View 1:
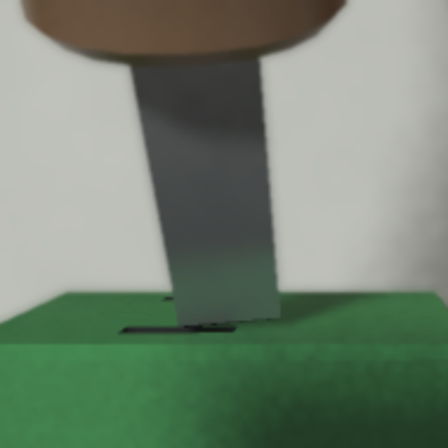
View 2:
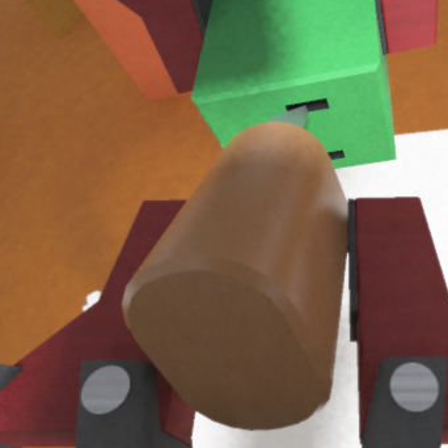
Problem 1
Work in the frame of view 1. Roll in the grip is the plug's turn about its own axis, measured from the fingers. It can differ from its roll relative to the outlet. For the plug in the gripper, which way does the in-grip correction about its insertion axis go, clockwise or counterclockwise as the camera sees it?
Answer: clockwise

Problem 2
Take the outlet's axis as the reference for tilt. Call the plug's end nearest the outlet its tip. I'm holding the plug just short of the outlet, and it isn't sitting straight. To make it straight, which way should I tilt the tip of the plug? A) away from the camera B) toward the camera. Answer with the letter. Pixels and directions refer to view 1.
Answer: B

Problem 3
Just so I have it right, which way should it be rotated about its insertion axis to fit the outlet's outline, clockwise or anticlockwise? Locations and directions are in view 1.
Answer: Clockwise

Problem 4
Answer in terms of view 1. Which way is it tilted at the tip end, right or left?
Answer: right

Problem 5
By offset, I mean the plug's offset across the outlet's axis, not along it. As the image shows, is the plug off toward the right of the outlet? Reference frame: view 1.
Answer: Yes
